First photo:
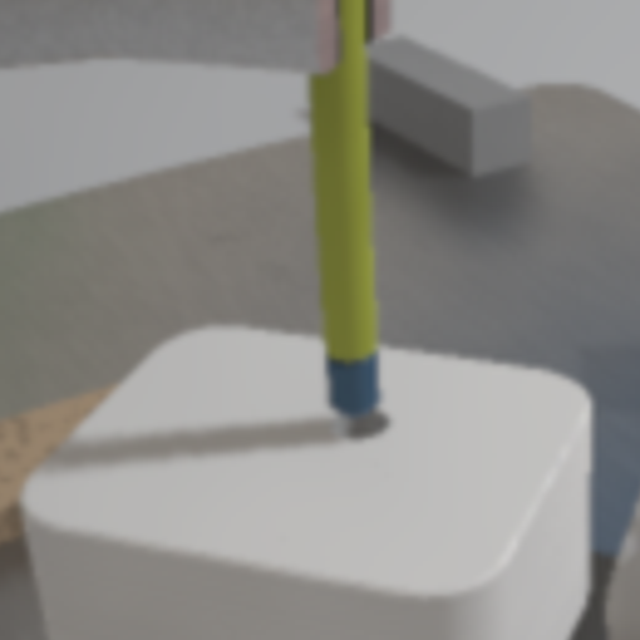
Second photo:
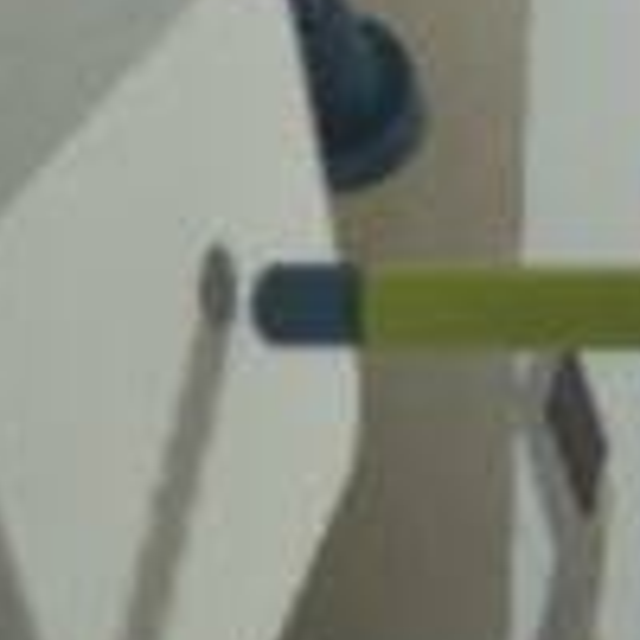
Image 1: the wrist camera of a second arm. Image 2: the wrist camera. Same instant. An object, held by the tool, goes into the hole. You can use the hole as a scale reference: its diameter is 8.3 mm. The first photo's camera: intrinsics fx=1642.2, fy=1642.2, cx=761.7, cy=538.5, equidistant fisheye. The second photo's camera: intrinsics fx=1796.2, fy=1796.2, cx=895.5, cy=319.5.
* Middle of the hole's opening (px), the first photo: (359, 423)
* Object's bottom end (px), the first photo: (354, 407)
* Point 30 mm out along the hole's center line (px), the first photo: (347, 217)
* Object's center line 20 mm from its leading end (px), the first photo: (346, 271)
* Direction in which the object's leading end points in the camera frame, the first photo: [-0.07, 0.81, 0.58]
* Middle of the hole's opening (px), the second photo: (219, 292)
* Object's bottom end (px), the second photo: (261, 305)
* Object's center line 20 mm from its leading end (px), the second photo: (507, 307)
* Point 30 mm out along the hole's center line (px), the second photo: (590, 292)
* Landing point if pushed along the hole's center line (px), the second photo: (221, 305)
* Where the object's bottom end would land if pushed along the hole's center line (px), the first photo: (356, 428)

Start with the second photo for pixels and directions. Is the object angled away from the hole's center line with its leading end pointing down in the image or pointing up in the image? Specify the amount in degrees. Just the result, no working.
0°

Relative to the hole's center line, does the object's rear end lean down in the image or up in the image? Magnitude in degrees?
0°

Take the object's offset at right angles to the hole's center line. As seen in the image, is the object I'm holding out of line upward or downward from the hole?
downward

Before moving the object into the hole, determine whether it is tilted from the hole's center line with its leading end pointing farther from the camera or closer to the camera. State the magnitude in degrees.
0°

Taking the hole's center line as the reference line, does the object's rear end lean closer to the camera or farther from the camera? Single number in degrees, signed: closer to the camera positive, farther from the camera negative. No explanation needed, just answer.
0
